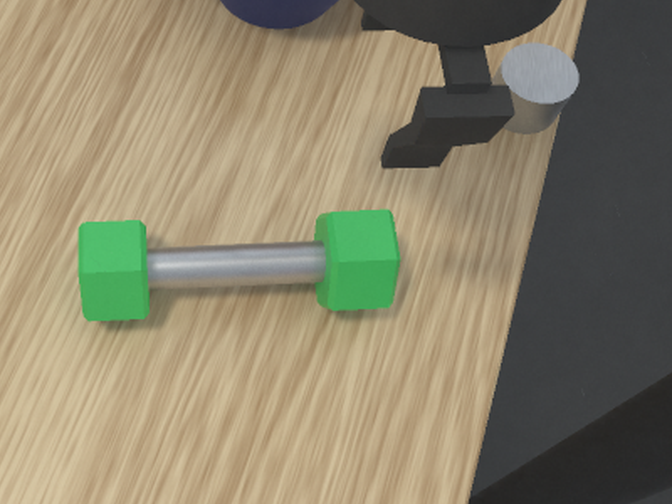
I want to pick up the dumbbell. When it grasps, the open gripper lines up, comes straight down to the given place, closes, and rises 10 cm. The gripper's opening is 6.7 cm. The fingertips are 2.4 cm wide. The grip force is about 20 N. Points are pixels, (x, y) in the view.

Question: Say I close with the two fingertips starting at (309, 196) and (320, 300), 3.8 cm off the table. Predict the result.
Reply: It slips out of the fingers as they lift.
